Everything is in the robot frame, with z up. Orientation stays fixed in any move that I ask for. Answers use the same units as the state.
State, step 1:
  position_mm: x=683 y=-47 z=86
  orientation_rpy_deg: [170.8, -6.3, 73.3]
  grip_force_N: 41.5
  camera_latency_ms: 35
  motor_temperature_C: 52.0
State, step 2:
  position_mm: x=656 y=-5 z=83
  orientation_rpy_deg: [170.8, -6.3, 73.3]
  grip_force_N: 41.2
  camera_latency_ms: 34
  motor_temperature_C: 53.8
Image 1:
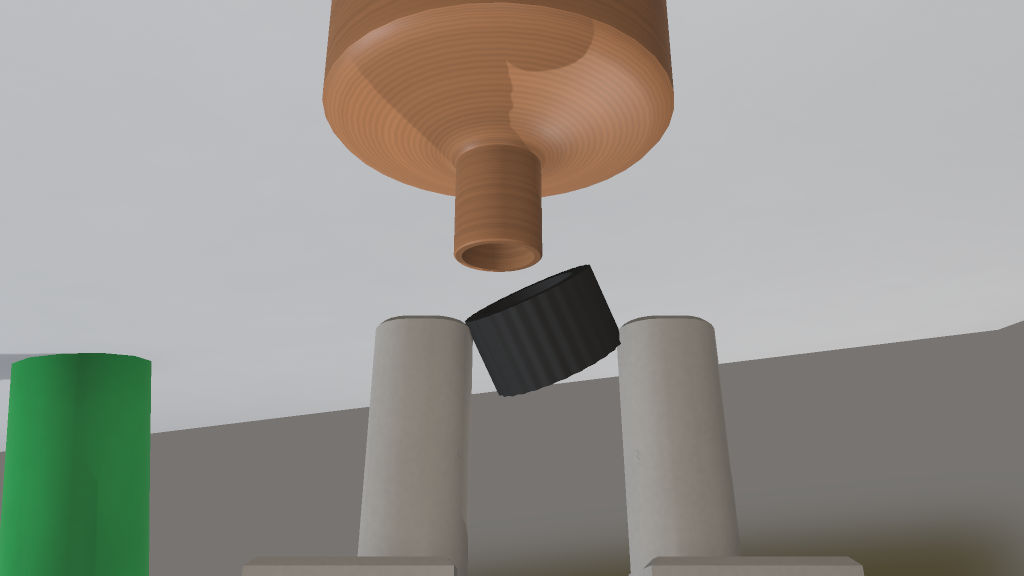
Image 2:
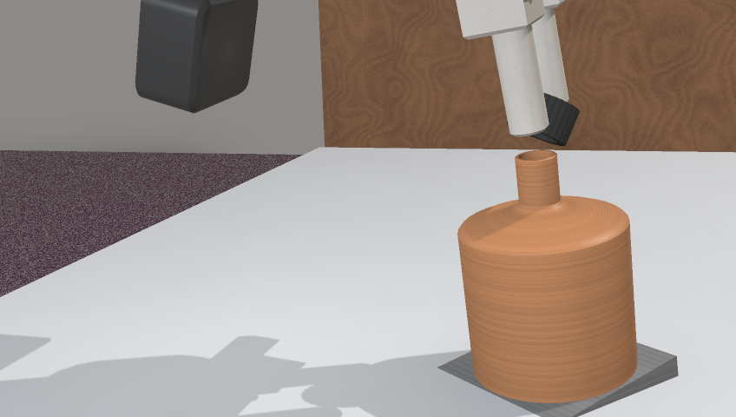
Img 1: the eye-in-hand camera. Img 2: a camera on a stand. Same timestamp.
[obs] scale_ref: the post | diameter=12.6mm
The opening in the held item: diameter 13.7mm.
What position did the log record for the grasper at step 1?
x=683 y=-47 z=86
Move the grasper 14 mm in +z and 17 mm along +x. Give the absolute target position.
x=673 y=-5 z=97
